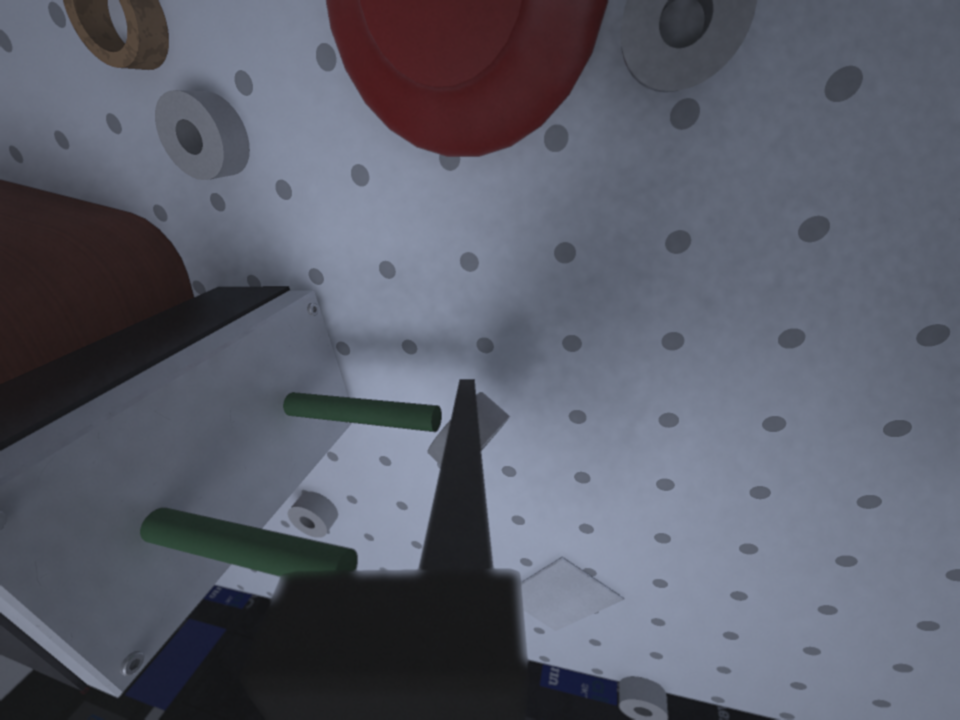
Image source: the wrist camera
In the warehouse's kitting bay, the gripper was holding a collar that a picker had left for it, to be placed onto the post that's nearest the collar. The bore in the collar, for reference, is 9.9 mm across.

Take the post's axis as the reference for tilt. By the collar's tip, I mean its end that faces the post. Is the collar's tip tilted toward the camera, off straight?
Yes.

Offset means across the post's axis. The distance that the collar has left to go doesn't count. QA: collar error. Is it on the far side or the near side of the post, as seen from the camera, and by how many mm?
Near side, 4 mm

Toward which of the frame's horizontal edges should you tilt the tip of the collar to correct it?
Toward the bottom edge

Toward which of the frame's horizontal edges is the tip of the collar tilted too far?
Toward the top edge
